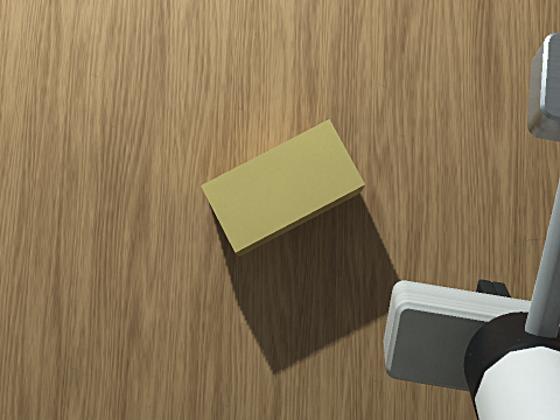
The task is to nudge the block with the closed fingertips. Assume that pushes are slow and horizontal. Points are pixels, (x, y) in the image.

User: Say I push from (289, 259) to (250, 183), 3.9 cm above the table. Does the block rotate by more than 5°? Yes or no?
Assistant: Yes
